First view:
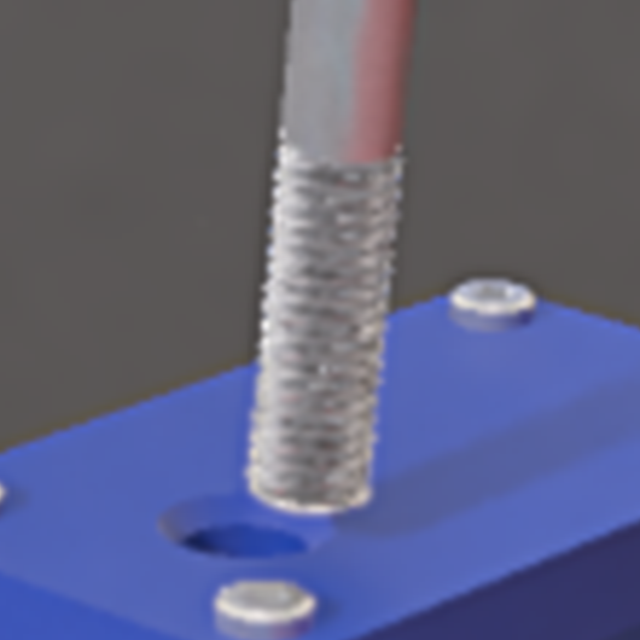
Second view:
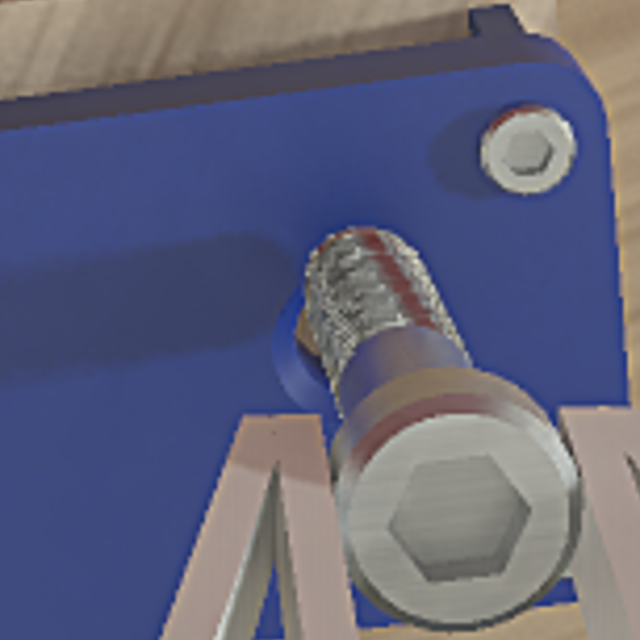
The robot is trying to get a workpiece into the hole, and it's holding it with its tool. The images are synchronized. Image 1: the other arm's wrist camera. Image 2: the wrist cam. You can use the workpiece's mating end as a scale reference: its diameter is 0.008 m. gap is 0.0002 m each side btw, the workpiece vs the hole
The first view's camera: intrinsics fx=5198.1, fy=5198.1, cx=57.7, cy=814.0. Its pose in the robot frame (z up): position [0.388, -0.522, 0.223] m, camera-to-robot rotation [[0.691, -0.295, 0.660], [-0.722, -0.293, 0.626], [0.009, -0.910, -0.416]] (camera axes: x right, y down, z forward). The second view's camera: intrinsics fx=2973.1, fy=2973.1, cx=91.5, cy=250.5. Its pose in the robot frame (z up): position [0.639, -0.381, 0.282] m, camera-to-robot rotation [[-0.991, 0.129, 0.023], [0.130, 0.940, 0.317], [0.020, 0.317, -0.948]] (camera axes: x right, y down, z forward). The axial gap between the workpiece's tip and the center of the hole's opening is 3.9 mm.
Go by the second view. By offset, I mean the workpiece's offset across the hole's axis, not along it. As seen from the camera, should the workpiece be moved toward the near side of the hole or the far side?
far
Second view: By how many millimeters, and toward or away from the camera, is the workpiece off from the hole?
5.4 mm toward the camera.
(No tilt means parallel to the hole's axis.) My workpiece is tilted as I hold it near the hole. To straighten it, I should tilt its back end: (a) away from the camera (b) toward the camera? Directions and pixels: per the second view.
a
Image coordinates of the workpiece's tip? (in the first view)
[307, 491]
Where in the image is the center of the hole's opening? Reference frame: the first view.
[245, 525]
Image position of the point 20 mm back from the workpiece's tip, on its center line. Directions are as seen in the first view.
[335, 202]
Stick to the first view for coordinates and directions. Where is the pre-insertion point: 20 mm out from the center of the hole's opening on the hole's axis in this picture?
[253, 233]
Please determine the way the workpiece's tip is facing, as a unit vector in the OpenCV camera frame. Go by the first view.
[-0.07, 0.88, 0.47]
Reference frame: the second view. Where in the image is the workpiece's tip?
[363, 284]
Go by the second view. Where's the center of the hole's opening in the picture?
[361, 344]
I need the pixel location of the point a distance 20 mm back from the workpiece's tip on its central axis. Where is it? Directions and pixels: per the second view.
[398, 371]
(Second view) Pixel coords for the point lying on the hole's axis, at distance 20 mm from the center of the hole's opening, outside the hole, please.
[396, 460]
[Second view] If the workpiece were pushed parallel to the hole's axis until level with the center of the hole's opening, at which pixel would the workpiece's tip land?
[357, 265]
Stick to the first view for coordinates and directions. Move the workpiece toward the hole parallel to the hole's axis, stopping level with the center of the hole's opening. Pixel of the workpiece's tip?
[305, 548]
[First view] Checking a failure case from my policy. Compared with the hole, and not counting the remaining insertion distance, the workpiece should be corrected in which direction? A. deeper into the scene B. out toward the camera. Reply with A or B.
A
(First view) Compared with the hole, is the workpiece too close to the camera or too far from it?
Too close
